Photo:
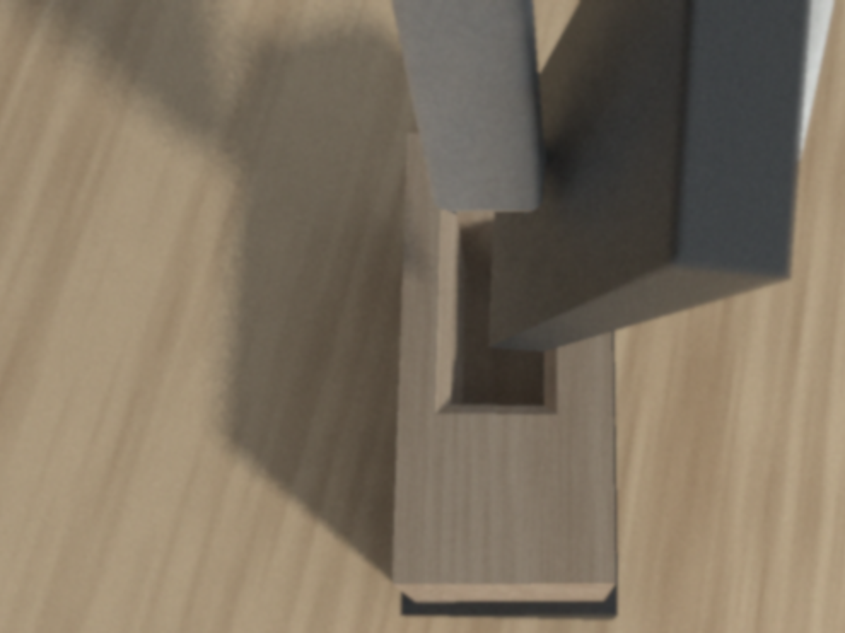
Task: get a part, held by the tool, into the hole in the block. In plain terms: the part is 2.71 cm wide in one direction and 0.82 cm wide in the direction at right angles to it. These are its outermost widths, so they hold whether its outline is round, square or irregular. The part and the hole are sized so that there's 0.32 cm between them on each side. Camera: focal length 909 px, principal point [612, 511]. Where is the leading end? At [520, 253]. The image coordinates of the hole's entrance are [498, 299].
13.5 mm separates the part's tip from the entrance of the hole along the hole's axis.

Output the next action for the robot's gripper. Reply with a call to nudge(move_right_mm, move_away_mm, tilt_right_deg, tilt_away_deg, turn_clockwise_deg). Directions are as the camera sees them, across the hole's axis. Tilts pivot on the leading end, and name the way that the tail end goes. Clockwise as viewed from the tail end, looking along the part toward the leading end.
nudge(-3.8, -0.7, -10, 18, -1)
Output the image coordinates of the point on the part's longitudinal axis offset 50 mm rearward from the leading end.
[616, 164]
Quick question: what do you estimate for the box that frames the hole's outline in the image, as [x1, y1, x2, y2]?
[448, 200, 544, 402]
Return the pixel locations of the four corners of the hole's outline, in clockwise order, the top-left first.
[453, 200], [544, 202], [544, 402], [448, 401]
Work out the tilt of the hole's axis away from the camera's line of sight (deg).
24°
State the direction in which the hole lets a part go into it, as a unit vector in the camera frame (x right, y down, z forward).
[-0.08, 0.19, 0.98]
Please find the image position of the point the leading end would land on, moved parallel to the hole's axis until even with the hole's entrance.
[522, 294]
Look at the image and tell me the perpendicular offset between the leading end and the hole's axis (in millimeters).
3.9 mm
